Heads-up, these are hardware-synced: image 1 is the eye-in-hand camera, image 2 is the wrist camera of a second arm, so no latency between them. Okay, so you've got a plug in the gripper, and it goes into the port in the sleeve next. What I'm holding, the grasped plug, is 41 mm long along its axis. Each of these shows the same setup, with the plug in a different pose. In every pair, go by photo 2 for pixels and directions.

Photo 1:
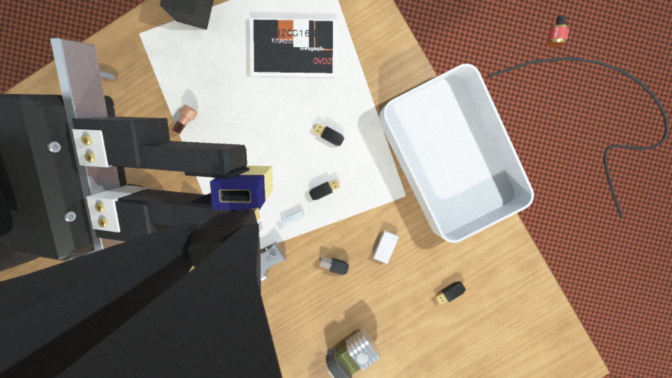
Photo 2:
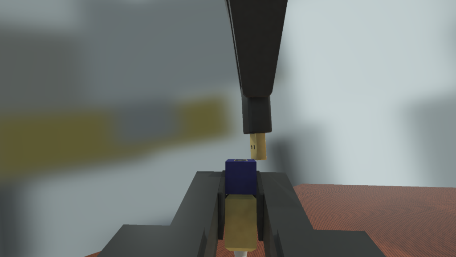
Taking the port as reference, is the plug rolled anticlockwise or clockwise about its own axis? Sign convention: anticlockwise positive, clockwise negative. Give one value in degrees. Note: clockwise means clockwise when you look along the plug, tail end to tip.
10
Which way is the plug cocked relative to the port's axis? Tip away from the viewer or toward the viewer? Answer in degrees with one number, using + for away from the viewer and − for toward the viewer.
1
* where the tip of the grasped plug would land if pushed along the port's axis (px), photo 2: x=258, y=160

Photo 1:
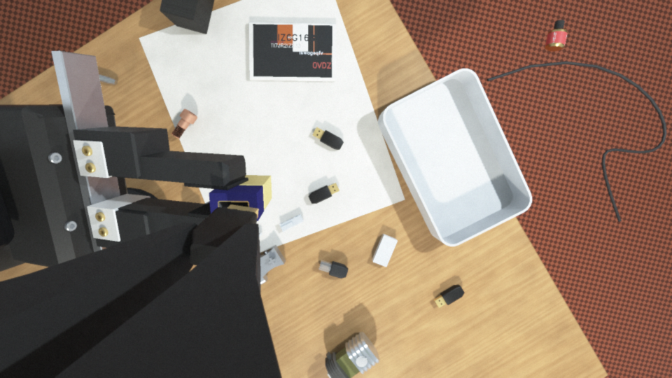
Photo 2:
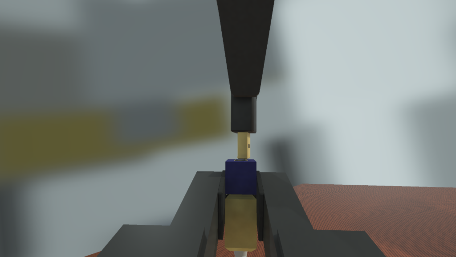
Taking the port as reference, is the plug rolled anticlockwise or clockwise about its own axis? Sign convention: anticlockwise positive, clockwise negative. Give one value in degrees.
-8
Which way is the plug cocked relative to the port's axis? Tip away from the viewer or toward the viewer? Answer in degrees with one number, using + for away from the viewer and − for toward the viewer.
0
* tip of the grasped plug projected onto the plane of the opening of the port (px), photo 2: x=244, y=159

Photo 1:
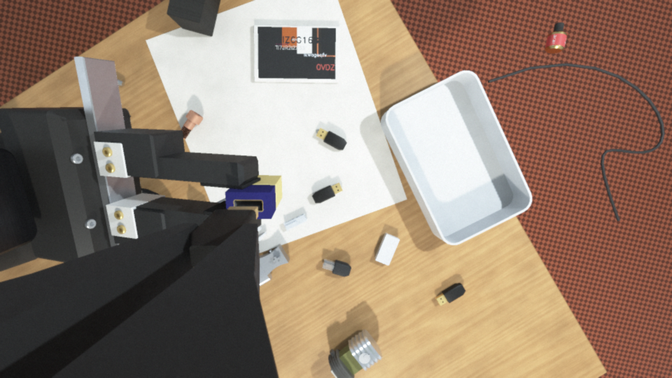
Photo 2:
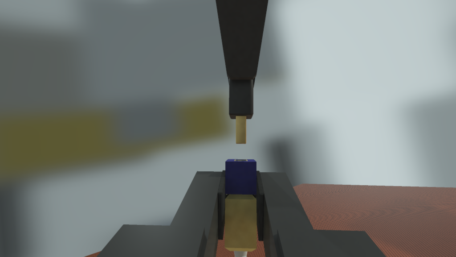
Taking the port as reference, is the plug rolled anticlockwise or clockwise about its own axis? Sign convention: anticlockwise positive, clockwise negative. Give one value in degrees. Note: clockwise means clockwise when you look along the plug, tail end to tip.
0
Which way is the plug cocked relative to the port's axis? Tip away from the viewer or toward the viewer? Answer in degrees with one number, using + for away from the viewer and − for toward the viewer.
0
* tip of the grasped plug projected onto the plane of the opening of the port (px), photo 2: x=240, y=160

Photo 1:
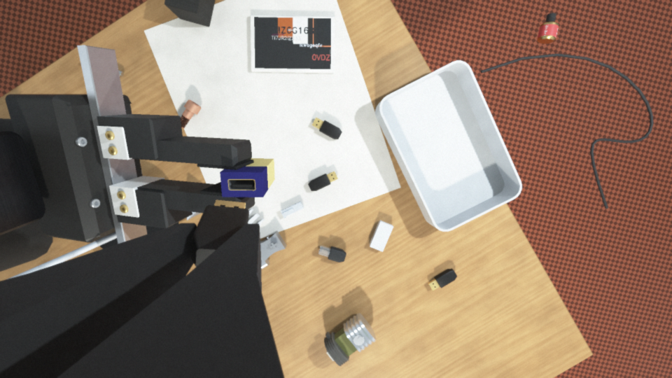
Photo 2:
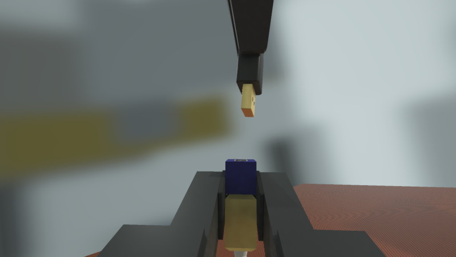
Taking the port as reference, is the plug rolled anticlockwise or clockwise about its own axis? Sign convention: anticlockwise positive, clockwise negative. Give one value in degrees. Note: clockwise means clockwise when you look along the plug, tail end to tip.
-10
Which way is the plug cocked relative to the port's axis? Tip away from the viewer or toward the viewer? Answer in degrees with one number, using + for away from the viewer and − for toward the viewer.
-10
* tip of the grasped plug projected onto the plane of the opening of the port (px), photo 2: x=247, y=160

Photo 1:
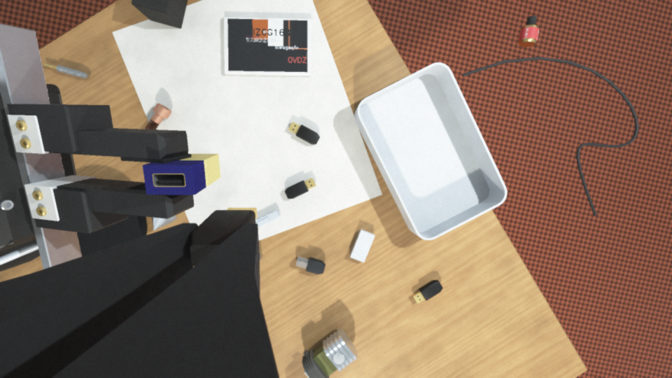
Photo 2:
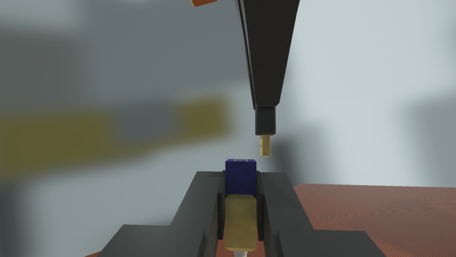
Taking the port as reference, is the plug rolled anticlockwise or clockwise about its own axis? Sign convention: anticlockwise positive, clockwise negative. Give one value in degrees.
0
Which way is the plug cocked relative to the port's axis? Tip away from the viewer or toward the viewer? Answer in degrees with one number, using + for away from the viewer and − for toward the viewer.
0
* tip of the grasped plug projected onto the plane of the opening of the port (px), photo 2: x=265, y=157
